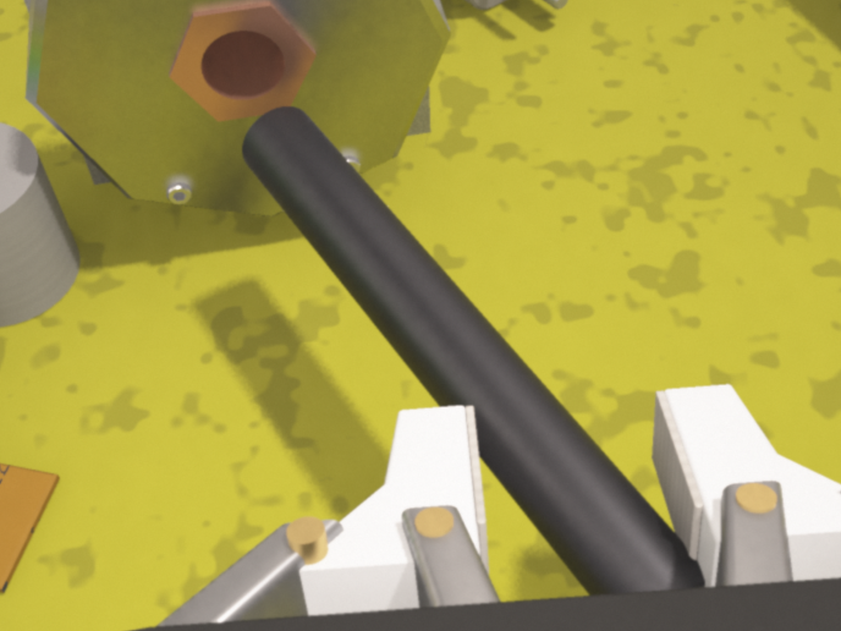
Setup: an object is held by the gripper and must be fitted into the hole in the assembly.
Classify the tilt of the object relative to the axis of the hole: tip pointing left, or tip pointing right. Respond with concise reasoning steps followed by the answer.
Tip at (277, 140)
50 mm back along its center line: (435, 329)
If it were straight, that would be at (314, 367)
The difference has a component of 126.9 px right
At about 6.73 px/mm, that's 126.9 / 6.73 = 18.9 mm
Its rear end leans asin(18.9 / 50) = 22° that way, so its tip points left
Answer: left
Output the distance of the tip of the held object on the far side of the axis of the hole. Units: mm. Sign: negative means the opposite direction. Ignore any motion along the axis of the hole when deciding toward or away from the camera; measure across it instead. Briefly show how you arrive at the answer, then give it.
Tip at (277, 140), hole at (243, 66)
Gap along the axis ≈ 11.7 mm
Pushed straight in, it lands at (270, 97)
Its miss has a component of 33.9 px to the far side
Scale that way ≈ 4.63 px/mm
Offset = 33.9 / 4.63 = 7.3 mm
Answer: 7.3
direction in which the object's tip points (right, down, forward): [-0.54, -0.68, 0.51]
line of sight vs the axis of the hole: 37°
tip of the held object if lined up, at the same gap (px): (249, 109)
